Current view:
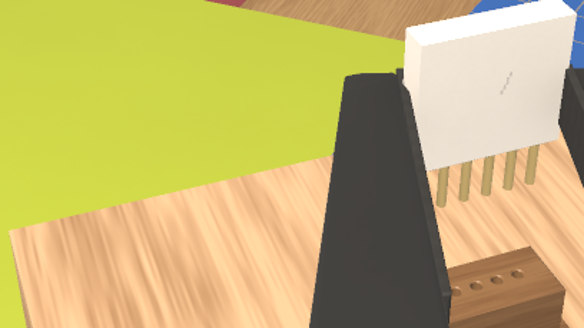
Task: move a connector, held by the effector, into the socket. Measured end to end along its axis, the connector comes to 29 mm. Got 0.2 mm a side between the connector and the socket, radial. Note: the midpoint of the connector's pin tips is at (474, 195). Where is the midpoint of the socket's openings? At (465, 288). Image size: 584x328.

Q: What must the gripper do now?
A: It's lined up and straight, so guide it straight in.
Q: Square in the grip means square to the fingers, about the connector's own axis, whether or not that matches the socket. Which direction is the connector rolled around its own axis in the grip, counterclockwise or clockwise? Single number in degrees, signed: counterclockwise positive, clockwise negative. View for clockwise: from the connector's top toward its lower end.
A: 19
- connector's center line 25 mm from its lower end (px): (489, 43)
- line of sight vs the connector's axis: 52°
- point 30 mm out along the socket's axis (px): (482, 123)
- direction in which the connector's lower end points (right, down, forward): [0.01, 0.84, 0.54]
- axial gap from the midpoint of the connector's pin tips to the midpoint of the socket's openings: 17.5 mm
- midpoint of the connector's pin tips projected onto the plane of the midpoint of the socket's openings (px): (465, 287)
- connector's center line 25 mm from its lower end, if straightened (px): (489, 43)
